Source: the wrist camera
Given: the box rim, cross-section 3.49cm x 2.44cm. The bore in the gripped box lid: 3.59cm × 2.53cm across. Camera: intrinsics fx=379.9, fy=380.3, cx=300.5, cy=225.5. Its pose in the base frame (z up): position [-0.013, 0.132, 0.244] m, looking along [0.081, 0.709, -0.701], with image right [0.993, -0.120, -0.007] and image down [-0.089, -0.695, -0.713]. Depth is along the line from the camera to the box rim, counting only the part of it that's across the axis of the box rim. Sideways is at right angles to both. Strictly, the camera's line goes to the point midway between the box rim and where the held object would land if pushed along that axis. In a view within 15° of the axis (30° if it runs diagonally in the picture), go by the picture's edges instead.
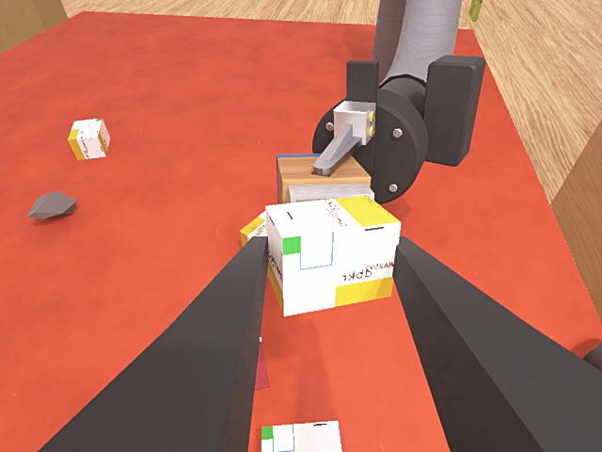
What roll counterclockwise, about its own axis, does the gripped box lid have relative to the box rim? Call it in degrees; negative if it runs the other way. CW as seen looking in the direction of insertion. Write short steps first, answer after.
Across its leading end, its midline runs from [266, 242] to [363, 229]
Matched to the box rim, that would run from [266, 242] to [363, 229]
So it's rolled about 0°
Answer: 0
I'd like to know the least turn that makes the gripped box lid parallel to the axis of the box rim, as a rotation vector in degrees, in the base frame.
[-1, -3, -10]
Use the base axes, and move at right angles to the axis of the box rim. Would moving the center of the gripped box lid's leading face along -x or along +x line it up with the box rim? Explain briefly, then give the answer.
Move right ≈ 7.6 mm, along [0.95, 0.10, 0.29]
Move to the far side ≈ 2.3 mm, along [0.31, -0.31, -0.90]
x: 7.6 × 0.95 + 2.3 × 0.31 = 7.9 mm
Answer: +x
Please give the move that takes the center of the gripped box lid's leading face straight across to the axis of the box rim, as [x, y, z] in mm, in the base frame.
[8.0, 0.1, 0.2]
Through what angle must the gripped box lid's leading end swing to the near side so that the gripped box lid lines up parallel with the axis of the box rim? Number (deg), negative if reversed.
-4
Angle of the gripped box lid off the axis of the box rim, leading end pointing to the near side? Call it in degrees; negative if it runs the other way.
4
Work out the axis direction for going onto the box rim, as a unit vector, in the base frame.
[0.00, 0.94, -0.33]
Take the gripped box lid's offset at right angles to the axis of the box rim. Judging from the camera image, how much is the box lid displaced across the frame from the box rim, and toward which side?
7.6 mm toward the left
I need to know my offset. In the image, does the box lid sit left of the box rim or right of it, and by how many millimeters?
Left of it, 7.6 mm
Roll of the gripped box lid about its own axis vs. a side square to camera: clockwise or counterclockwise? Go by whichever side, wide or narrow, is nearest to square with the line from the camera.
clockwise
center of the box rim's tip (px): [331, 222]
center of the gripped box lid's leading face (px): [317, 235]
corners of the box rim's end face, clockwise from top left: [290, 196], [374, 193], [369, 245], [290, 249]
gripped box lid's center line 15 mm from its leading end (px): [330, 253]
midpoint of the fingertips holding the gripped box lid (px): [327, 246]
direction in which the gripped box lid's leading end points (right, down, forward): [-0.28, -0.42, 0.86]
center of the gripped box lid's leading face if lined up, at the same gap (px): [336, 233]
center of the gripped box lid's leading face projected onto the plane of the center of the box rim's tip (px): [313, 224]
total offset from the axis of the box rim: 8.0 mm
